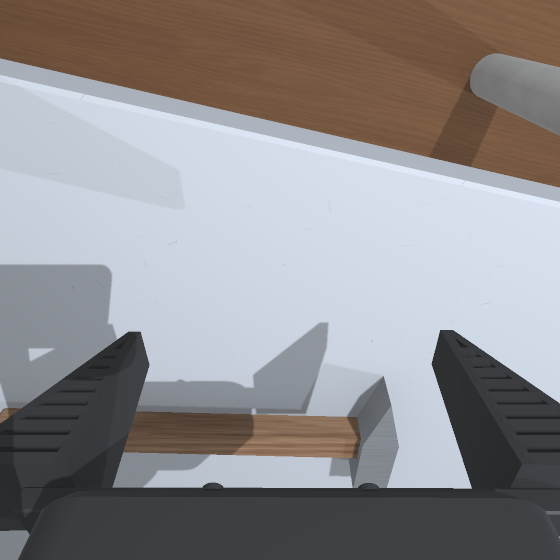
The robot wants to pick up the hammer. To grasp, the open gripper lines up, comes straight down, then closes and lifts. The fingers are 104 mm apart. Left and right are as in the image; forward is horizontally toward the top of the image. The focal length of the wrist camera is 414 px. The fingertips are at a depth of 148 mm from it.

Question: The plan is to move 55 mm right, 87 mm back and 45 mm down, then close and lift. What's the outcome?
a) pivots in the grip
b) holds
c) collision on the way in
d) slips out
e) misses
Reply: b
